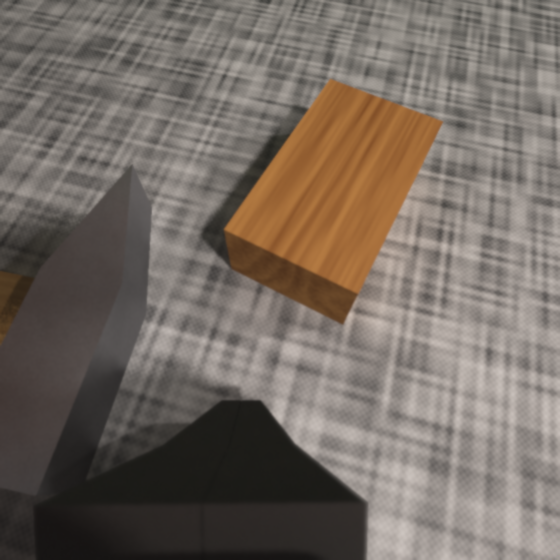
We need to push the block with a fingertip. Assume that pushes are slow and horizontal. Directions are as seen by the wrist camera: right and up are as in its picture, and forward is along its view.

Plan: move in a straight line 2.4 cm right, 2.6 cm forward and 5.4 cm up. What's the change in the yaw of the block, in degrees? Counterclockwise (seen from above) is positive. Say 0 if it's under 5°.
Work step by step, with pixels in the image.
The push goes from [241, 415] to [307, 260].
In the image, it goes mostly up.
The center of mass is at [336, 196].
The push's line passes through the center of mass.
Pushing up, through the center of mass, slides it with almost no turn.
Answer: 0

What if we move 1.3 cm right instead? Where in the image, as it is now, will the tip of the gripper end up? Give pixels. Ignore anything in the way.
[281, 415]

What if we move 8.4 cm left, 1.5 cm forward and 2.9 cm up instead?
[21, 324]

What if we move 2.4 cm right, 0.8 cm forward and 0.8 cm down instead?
[309, 431]
